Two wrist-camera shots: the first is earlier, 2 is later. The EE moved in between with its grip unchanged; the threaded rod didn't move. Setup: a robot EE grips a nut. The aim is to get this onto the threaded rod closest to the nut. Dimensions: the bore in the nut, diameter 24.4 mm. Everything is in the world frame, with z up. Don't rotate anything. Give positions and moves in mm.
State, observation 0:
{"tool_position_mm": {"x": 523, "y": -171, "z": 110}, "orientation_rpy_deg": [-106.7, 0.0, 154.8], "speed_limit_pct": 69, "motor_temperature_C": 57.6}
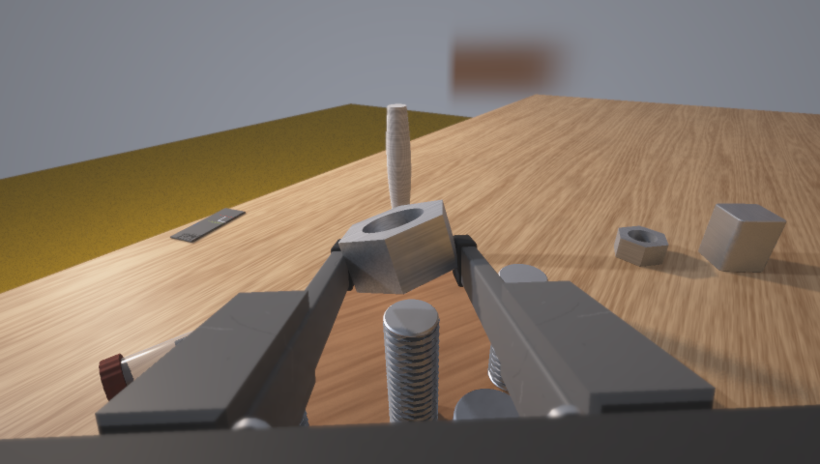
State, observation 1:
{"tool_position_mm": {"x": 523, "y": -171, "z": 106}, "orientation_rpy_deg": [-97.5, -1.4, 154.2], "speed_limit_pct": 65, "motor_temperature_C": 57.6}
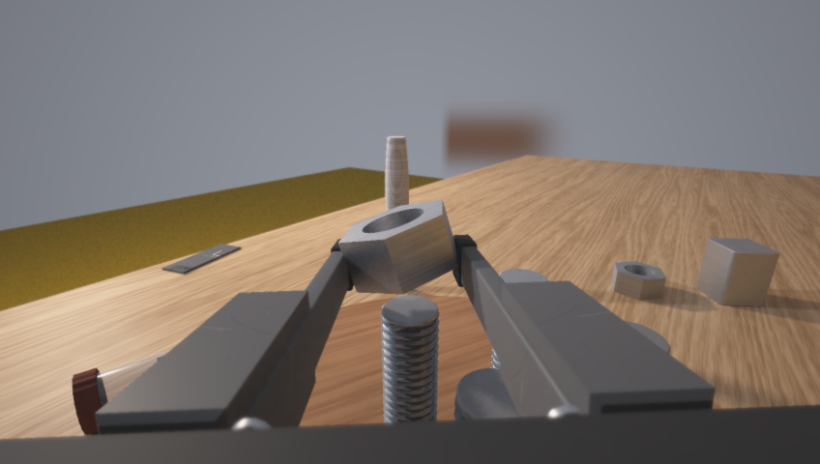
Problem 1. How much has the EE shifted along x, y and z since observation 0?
{"x": 0, "y": 0, "z": -4}
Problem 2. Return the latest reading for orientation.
[-97.5, -1.4, 154.2]
